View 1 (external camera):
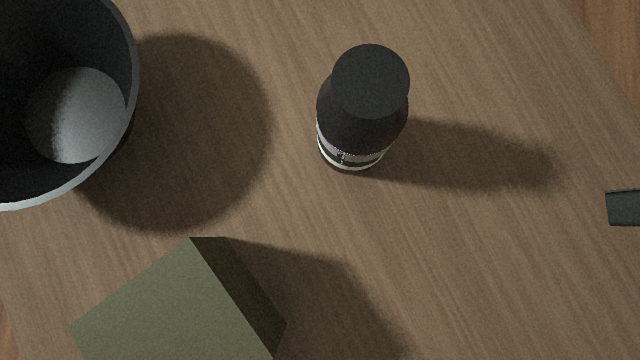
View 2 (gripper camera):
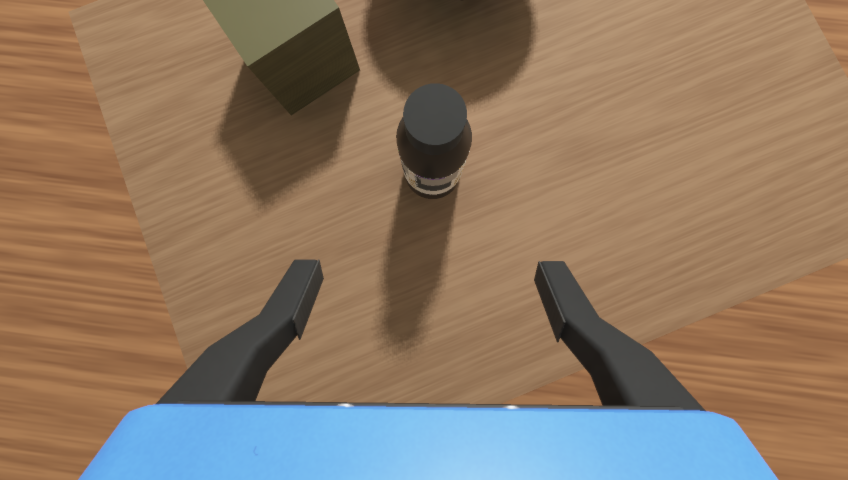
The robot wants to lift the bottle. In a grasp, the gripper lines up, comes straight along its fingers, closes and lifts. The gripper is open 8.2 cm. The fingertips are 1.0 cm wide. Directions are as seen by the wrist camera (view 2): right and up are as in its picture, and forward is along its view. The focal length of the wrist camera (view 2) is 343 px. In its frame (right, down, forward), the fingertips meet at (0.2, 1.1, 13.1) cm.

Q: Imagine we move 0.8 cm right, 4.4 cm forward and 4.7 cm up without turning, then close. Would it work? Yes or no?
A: No
